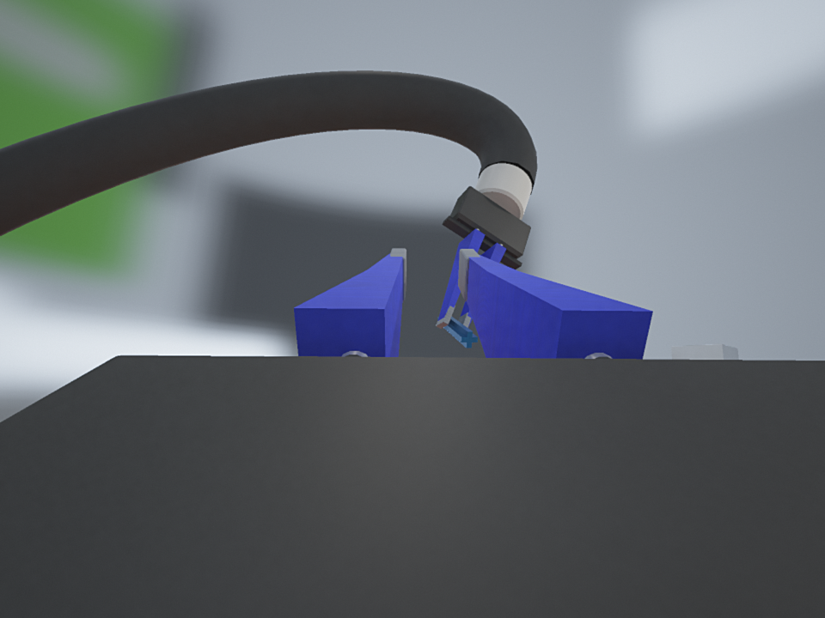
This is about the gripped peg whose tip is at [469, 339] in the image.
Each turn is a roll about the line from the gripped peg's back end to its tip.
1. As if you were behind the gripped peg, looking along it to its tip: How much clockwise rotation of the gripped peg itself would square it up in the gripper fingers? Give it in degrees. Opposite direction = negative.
-29
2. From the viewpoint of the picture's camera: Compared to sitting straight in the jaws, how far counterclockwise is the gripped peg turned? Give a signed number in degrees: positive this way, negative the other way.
29
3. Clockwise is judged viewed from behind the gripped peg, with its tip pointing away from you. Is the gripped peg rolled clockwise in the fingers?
yes
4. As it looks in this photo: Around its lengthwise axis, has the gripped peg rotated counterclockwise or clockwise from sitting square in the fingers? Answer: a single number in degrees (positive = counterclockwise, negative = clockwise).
29
